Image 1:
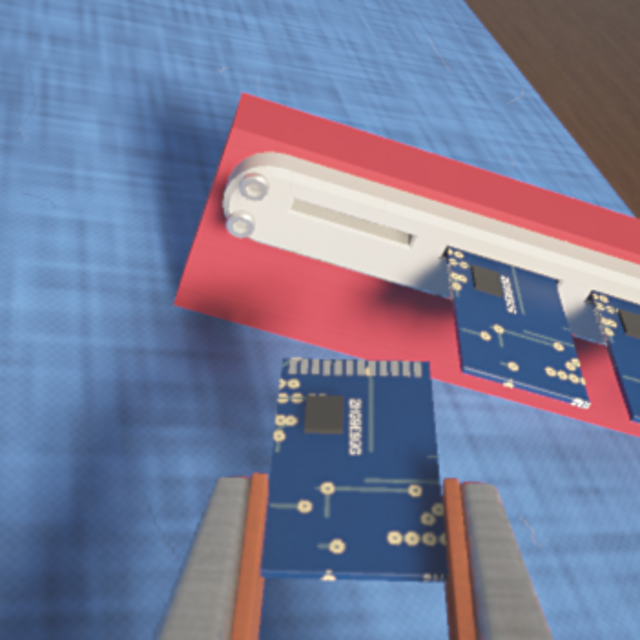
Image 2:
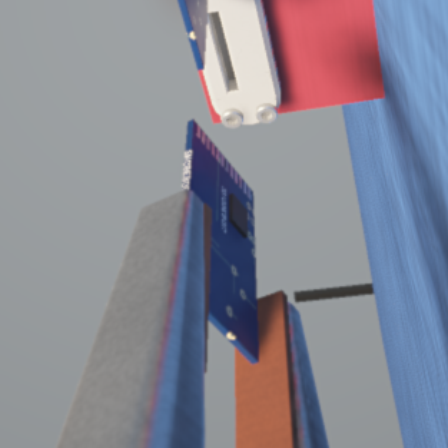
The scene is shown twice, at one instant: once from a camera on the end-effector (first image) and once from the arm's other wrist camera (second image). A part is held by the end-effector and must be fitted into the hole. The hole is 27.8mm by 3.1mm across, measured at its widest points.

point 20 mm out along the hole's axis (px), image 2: (223, 100)
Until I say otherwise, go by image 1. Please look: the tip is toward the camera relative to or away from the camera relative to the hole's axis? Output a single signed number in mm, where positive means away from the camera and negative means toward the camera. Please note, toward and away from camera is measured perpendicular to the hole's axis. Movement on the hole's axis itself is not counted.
1
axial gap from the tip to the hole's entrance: 42 mm
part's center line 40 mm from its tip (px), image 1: (353, 563)
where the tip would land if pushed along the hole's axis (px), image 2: (223, 50)
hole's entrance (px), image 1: (352, 224)
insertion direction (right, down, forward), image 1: [0.04, -0.52, 0.86]
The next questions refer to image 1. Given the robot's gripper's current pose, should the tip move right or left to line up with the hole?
left
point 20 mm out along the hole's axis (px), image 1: (351, 282)
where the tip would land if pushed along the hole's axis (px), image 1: (357, 226)
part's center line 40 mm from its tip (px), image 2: (218, 315)
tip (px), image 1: (356, 362)
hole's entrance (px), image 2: (223, 54)
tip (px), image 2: (221, 157)
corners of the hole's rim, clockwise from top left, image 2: (207, 14), (218, 12), (239, 91), (228, 92)
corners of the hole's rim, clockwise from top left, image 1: (294, 200), (414, 236), (408, 247), (289, 211)
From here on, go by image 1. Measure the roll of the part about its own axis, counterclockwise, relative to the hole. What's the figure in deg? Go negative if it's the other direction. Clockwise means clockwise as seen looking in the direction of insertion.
19.5
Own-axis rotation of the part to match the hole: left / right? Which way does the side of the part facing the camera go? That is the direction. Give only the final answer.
right
